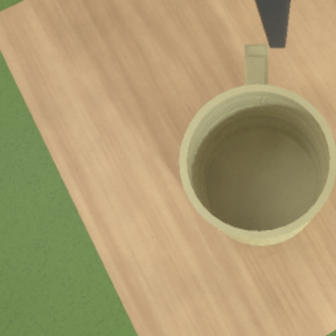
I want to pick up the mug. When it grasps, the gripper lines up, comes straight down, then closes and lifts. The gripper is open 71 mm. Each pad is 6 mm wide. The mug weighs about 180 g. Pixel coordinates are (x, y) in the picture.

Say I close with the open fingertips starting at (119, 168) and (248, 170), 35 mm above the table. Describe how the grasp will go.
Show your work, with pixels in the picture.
Way in: clear.
The fingers overlap it by 41 mm from their tips.
Width at the pads: 4 mm
Once gripped, the pads press on it head-on.
Weight: about 180 g
Center of mass: (259, 164), 35 mm horizontally from the middle of where it's gripped
The pads can hold that.
Answer: It's held firmly, and lifts cleanly.
